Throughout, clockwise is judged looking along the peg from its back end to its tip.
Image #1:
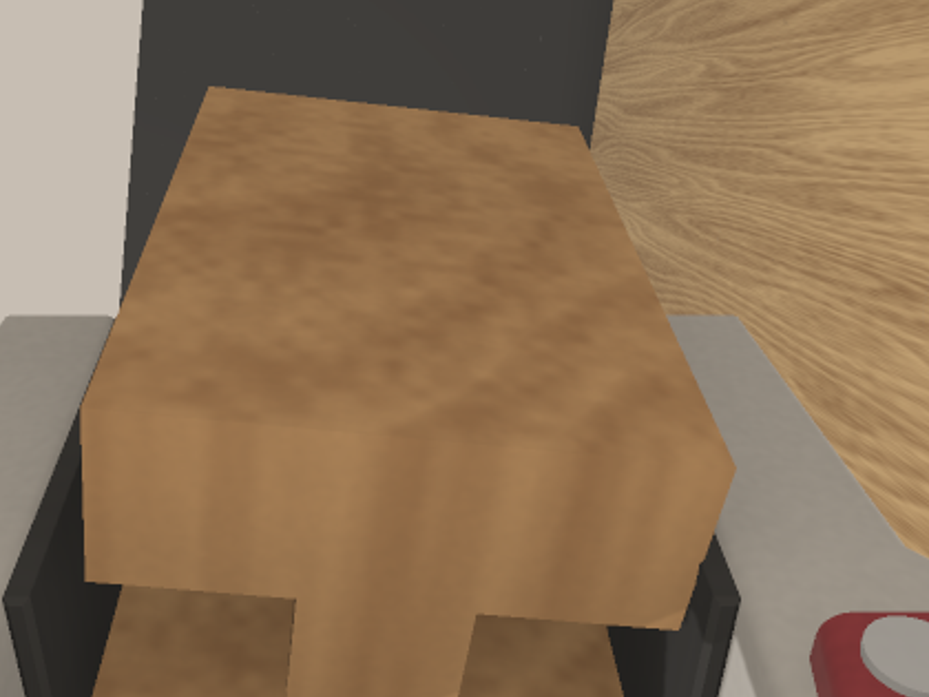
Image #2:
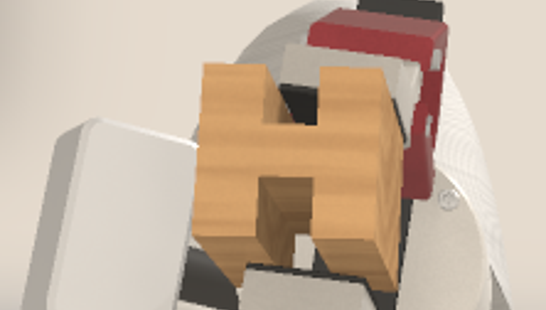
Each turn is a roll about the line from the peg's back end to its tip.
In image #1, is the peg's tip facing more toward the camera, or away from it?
away
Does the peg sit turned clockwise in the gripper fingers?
yes
